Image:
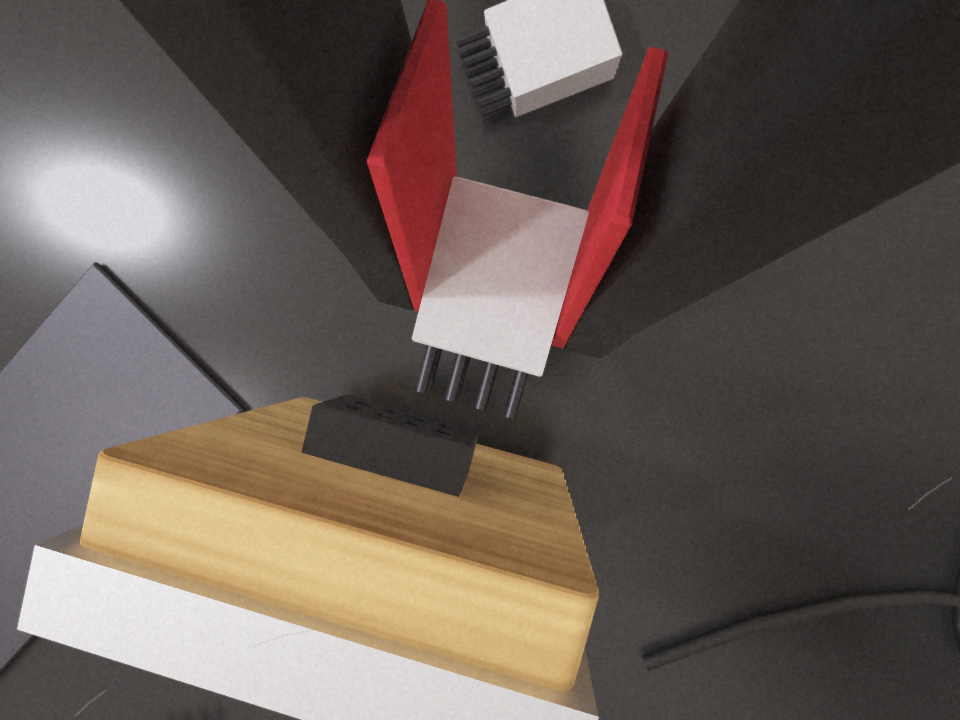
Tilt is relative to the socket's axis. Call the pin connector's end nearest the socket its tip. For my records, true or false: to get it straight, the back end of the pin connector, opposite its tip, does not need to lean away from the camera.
False

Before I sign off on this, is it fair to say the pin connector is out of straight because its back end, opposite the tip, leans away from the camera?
No

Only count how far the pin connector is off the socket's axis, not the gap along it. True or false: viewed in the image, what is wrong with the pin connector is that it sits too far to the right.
True

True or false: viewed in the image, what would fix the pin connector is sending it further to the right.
False

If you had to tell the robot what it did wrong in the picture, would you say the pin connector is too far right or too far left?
I'd say it's too far right.
